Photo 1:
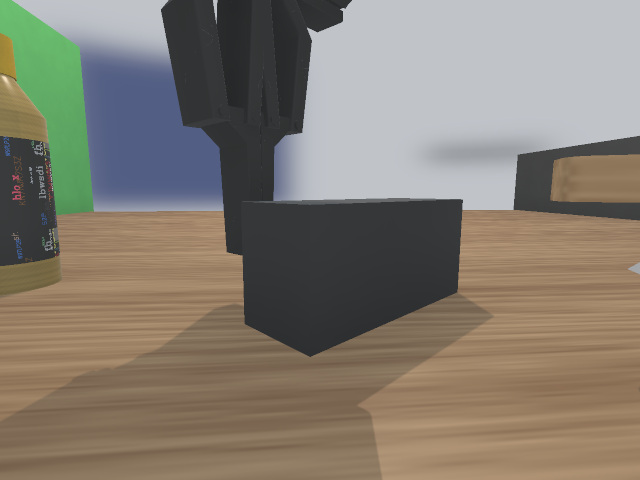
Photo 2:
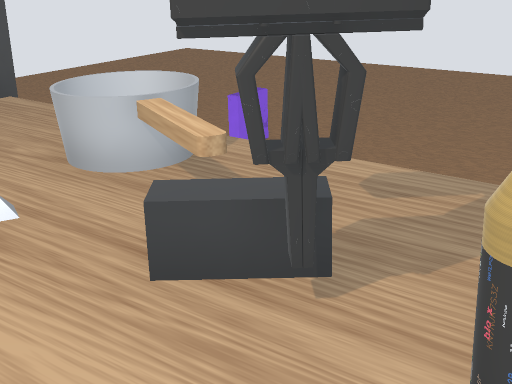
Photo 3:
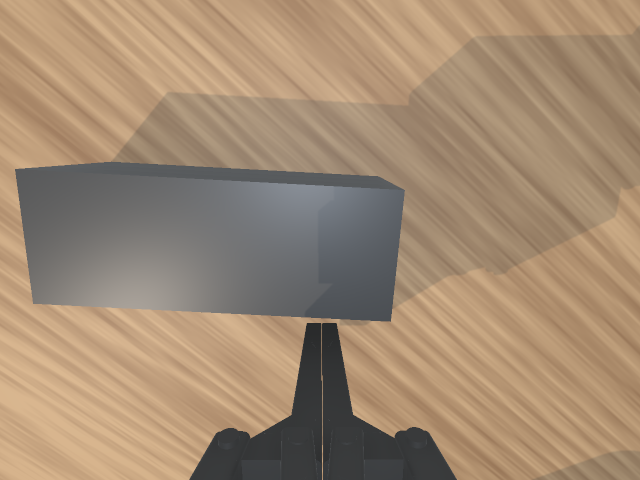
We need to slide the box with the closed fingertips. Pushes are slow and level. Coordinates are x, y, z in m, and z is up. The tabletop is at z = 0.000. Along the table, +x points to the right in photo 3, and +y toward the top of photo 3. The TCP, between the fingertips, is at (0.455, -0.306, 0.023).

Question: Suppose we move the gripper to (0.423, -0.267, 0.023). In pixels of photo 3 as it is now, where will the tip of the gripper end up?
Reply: (231, 250)

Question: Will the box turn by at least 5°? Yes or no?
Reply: No

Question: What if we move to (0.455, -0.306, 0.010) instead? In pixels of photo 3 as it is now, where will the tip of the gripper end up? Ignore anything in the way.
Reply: (321, 333)

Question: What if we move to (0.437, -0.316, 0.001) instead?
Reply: (280, 344)
